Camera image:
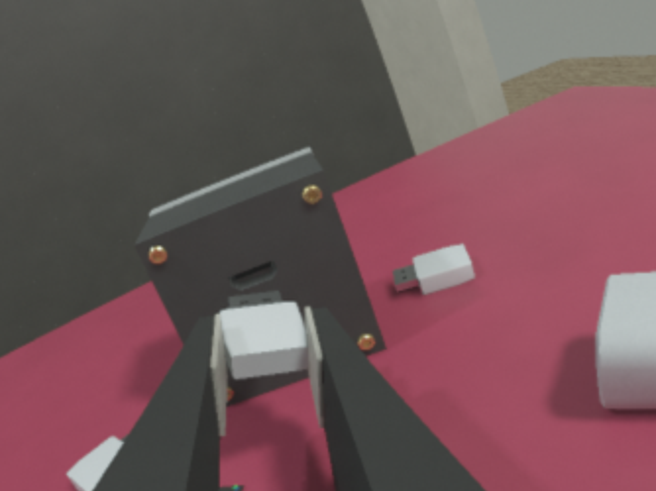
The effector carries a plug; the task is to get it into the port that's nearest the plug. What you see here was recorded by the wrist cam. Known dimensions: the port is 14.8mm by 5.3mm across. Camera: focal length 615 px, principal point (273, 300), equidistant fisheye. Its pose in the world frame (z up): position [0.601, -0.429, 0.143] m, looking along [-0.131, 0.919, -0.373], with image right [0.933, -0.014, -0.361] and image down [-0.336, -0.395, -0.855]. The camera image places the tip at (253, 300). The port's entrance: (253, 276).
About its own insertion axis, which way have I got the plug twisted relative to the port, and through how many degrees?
Clockwise, through 18 degrees.
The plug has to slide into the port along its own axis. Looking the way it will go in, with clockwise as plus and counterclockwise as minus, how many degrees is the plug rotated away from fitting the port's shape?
+18°
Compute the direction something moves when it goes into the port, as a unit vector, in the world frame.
[-0.04, 1.00, 0.00]
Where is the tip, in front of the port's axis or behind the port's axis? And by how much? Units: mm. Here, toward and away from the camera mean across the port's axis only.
Behind, 1.4 mm
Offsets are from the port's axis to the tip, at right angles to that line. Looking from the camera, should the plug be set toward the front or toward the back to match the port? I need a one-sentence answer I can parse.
It should be set toward the front.
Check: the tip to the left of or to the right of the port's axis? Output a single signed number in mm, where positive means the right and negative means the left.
-0.3
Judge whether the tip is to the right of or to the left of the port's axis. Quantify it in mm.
Left, 0.3 mm
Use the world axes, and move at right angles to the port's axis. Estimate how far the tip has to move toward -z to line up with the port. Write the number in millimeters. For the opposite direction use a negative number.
-1.2
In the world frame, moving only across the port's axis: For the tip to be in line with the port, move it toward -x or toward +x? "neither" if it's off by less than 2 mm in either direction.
neither
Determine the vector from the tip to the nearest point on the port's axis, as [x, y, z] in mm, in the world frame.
[0.8, 0.0, 1.2]
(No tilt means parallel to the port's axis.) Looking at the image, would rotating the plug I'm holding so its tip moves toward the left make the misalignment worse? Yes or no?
Yes
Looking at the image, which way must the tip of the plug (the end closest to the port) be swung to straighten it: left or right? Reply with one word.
right
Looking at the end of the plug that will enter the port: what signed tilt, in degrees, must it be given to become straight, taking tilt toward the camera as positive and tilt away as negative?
-9°
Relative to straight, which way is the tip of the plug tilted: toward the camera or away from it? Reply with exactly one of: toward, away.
toward
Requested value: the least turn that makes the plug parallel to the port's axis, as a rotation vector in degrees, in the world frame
[-10, 0, -3]
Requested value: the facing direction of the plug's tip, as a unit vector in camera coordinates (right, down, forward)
[-0.16, -0.51, 0.85]
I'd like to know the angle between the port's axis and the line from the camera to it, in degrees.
20°
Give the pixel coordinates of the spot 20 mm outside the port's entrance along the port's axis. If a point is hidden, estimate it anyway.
(255, 302)
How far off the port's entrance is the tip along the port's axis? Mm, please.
15.1 mm
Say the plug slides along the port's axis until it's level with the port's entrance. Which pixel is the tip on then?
(252, 280)
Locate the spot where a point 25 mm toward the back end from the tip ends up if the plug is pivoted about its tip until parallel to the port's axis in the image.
(255, 340)
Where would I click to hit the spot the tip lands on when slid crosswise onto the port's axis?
(254, 295)
